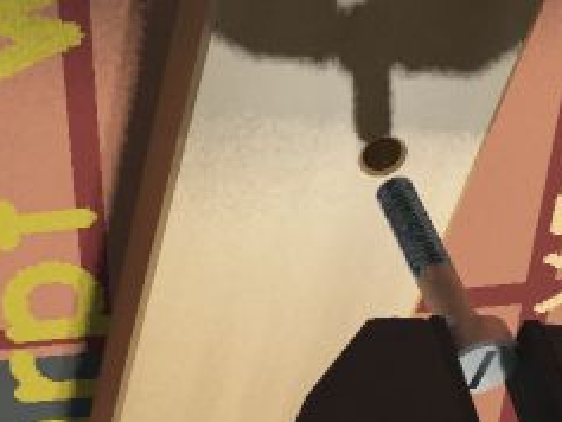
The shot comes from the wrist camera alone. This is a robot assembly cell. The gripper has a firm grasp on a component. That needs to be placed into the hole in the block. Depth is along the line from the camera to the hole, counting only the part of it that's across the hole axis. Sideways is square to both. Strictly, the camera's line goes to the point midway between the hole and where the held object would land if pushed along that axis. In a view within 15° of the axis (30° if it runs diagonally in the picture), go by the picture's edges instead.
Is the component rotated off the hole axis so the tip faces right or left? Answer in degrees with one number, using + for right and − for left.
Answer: -6

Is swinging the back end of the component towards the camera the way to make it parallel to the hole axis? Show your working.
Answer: Tip at (393, 190)
20 mm back along its center line: (481, 370)
If it were straight, that would be at (444, 350)
The difference has a component of 33.3 px away from the camera
At about 10.18 px/mm, that's 33.3 / 10.18 = 3.3 mm
Its back end leans asin(3.3 / 20) = 9° that way, so its tip points towards the camera
Answer: yes

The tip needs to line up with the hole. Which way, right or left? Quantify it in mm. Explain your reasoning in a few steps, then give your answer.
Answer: Tip at (393, 190), hole at (382, 156)
Gap along the axis ≈ 4.9 mm
Pushed straight in, it lands at (382, 156)
Its miss has a component of 0.2 px right
Scale that way ≈ 13.03 px/mm
Offset = 0.2 / 13.03 = 0.0 mm
Answer: 0.0 mm
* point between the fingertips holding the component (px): (471, 341)
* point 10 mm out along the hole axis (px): (405, 227)
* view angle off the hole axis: 35°
